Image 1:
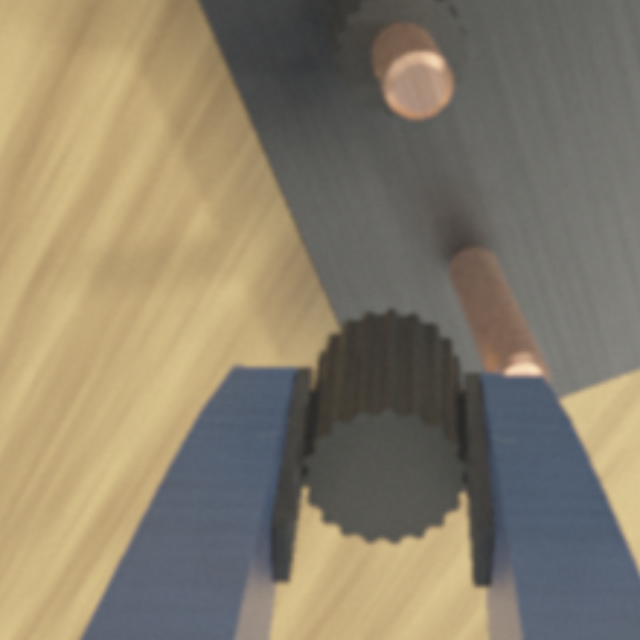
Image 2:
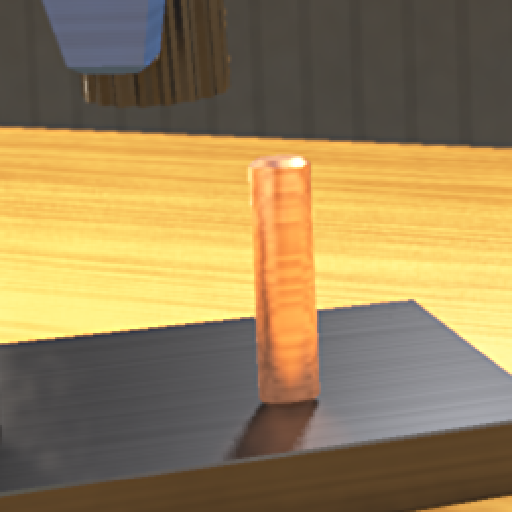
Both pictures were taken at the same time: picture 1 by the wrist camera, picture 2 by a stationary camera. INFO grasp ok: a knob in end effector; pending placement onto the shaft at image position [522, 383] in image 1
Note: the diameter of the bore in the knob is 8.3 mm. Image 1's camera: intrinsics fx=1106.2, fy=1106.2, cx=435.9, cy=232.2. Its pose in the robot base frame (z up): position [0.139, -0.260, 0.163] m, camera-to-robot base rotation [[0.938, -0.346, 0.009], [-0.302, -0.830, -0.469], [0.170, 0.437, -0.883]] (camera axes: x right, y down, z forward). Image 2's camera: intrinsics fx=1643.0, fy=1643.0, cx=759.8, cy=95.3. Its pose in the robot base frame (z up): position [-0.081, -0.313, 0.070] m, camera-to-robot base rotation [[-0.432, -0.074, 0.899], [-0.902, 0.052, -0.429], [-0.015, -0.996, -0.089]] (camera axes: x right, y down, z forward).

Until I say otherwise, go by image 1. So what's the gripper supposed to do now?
Swing the knob's back end 8° to the right and 3° away from the viewer, pivoting on its leading end. Move the knob 15.3 mm to the right and 16.0 mm away from the viewer. Then push it straight on.
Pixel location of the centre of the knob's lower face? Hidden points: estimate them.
[388, 371]
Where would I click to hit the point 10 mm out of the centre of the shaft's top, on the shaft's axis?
[541, 427]
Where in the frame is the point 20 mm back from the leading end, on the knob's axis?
[385, 479]
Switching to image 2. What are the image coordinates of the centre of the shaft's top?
[279, 157]
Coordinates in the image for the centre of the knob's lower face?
[157, 91]
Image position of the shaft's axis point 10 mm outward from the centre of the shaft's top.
[276, 83]
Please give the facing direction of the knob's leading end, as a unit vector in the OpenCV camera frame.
[0.01, 0.97, 0.24]
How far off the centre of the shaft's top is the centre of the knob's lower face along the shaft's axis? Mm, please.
10.8 mm
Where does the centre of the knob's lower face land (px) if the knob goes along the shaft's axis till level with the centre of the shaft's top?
[162, 179]
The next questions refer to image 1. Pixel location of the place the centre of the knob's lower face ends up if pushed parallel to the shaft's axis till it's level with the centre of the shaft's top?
[377, 324]
